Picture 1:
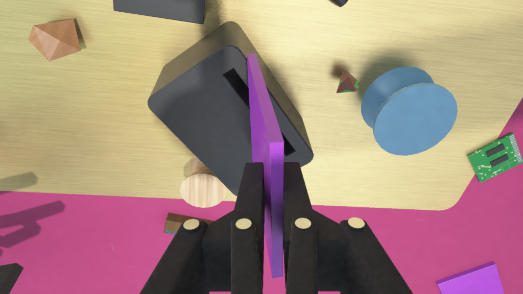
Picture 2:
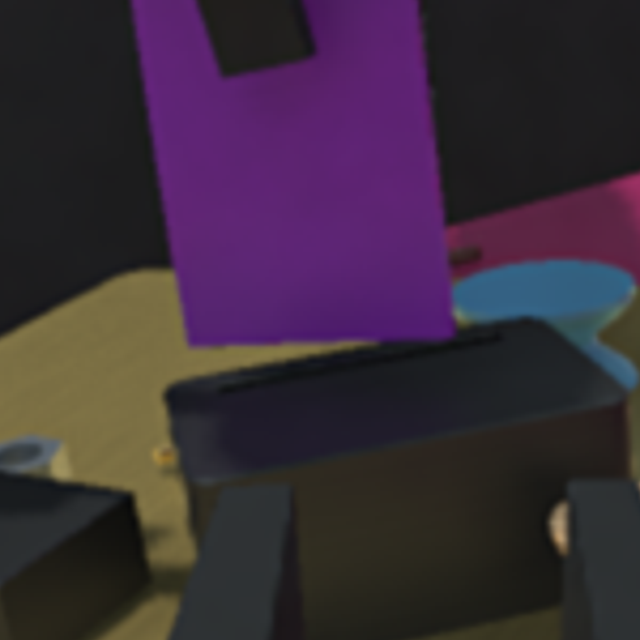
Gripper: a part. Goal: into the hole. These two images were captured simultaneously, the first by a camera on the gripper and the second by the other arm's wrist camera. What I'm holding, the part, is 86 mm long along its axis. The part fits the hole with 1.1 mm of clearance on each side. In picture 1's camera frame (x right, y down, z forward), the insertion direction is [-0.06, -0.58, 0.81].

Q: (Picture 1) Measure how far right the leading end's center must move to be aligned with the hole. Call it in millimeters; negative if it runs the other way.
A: 5
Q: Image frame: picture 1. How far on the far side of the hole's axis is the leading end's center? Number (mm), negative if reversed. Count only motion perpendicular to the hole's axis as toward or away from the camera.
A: -8
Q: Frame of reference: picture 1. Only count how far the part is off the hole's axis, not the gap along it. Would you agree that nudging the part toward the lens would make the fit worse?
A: Yes
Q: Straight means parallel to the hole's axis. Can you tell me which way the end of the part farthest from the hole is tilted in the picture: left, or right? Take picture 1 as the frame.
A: Right
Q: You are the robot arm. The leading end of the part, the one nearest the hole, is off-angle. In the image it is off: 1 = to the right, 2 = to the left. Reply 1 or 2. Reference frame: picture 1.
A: 2
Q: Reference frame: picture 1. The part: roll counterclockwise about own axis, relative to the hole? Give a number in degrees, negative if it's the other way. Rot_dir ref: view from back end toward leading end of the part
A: -31
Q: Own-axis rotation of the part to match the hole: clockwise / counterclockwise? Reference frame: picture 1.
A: Counterclockwise
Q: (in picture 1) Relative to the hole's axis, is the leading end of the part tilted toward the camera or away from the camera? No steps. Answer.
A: Away
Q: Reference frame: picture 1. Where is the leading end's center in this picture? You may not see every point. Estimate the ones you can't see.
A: (253,110)
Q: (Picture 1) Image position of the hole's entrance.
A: (262,116)
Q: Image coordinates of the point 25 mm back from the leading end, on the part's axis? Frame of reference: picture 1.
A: (258,133)
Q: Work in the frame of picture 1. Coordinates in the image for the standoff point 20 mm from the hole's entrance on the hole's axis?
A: (264,134)
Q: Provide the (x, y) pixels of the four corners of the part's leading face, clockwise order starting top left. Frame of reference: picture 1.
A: (246,53), (255,53), (259,158), (252,158)
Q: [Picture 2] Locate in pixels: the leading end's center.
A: (318,340)
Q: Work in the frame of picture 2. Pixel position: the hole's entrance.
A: (360,361)
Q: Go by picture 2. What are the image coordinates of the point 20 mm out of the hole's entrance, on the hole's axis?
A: (350,280)
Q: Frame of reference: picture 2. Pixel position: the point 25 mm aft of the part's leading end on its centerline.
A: (302,236)
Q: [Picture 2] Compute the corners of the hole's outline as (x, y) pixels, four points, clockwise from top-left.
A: (216,384), (494,332), (502,340), (220,393)
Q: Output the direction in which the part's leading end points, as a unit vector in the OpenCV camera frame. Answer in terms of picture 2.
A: [0.13, 0.94, 0.32]
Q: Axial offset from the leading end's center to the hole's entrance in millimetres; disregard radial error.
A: 7 mm
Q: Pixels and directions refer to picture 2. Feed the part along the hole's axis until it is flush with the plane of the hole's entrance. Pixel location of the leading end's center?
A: (321,369)
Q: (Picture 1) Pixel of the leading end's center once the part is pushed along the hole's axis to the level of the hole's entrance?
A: (253,104)
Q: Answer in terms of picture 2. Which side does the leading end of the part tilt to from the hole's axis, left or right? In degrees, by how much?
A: 1° right
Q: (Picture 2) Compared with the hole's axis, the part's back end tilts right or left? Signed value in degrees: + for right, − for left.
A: -1
